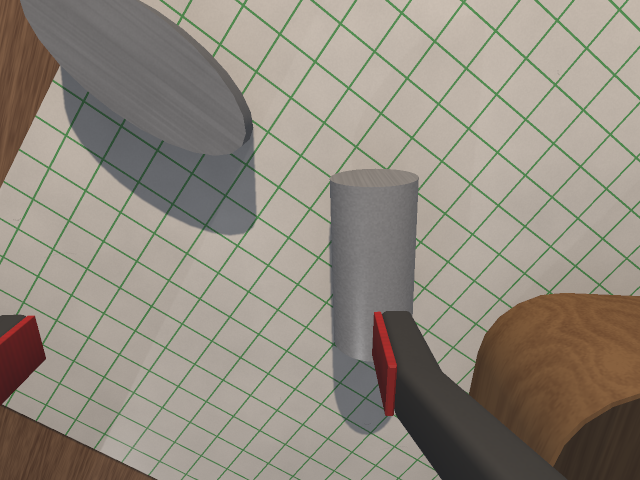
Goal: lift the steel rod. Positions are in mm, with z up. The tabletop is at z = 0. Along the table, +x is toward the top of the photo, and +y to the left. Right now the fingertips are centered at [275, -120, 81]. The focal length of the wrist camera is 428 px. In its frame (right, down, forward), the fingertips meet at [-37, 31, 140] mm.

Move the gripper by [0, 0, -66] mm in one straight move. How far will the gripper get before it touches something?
About 44 mm

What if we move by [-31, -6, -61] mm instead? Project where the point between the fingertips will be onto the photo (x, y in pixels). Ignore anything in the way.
[254, 319]
